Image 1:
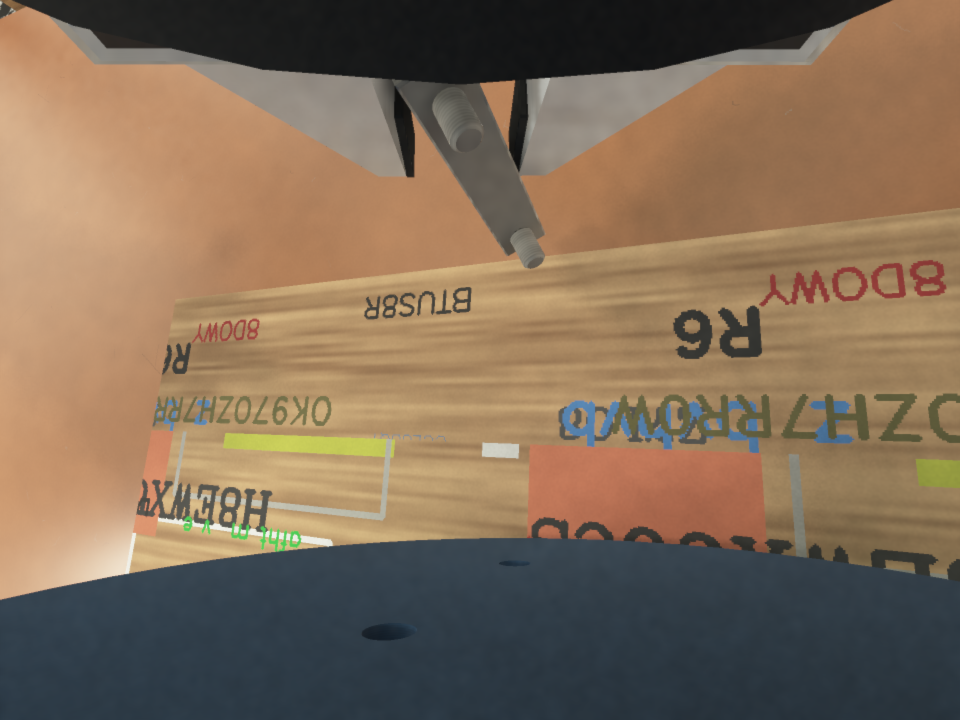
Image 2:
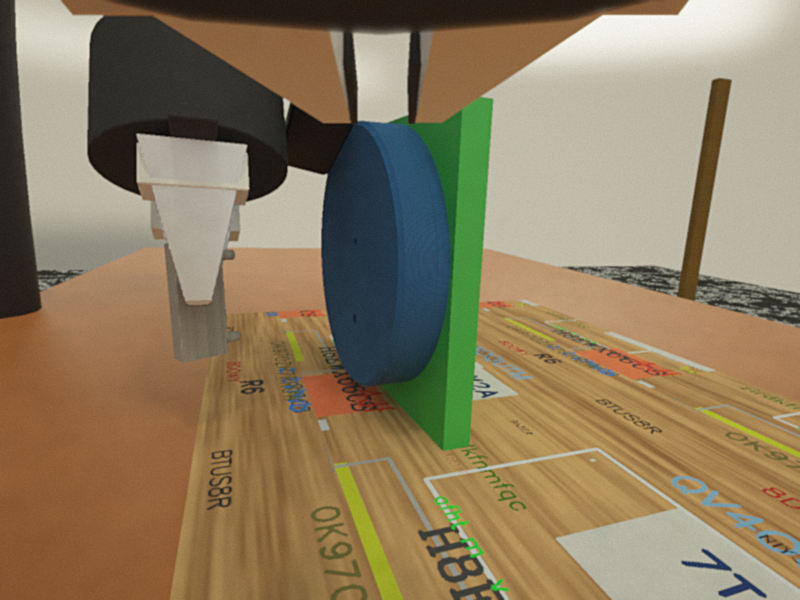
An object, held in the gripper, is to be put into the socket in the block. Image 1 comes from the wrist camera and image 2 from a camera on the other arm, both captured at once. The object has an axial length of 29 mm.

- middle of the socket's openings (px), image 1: (468, 588)
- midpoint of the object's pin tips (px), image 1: (509, 215)
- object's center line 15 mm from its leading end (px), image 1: (475, 151)
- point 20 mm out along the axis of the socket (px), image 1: (468, 438)
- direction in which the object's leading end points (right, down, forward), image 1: [0.38, 0.86, -0.35]
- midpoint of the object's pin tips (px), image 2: (236, 295)
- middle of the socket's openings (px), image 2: (355, 282)
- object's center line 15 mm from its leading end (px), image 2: (205, 299)
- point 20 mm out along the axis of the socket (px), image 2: (316, 283)
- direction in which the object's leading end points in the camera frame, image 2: [0.69, -0.12, 0.71]
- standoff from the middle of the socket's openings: 56.9 mm
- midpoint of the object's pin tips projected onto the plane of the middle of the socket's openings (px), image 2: (351, 290)
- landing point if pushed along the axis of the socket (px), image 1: (519, 583)
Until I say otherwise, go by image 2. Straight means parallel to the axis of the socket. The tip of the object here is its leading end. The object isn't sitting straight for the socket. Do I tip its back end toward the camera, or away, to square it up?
Away
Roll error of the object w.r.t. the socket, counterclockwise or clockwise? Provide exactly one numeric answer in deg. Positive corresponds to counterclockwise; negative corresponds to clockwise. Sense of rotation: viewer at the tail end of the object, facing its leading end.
4
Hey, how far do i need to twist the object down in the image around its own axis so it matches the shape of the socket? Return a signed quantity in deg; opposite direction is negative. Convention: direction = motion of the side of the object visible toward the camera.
4
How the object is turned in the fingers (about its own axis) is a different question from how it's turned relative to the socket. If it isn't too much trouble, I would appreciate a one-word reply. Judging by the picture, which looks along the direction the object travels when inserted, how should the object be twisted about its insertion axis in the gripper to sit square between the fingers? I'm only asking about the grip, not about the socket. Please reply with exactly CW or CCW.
CCW
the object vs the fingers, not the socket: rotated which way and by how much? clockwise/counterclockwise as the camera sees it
clockwise, 22°
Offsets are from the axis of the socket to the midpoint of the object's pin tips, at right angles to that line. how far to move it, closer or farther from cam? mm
closer, 6.4 mm
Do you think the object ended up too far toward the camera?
No
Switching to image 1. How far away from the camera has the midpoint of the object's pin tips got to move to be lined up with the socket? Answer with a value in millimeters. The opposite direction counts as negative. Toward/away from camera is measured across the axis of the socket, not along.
-2.9
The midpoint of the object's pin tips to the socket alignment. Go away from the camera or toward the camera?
toward
